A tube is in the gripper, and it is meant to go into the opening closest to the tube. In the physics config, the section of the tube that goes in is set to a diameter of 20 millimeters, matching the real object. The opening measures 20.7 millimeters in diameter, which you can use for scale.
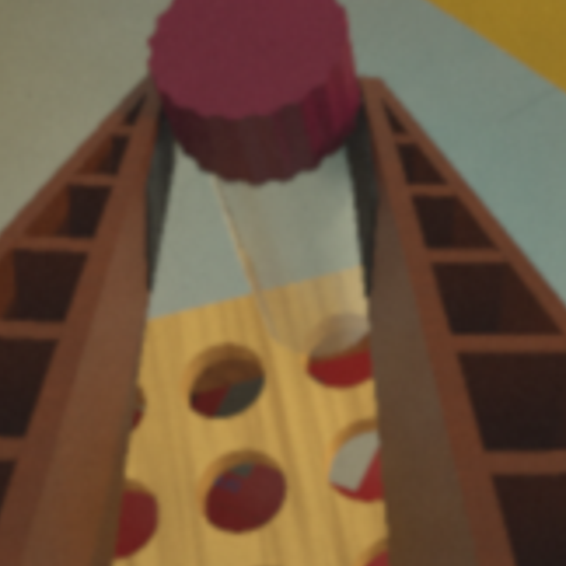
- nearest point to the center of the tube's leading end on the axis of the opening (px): (319, 297)
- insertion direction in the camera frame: [0.19, 0.65, 0.73]
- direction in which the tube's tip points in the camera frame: [0.15, 0.59, 0.79]

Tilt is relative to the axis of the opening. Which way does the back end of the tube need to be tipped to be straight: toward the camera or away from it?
The back end needs to be tipped away from the camera.

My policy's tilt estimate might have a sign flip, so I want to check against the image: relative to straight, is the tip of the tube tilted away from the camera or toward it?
The tip is tilted away from the camera.
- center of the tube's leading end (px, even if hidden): (319, 305)
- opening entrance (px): (370, 459)
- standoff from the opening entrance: 66 mm
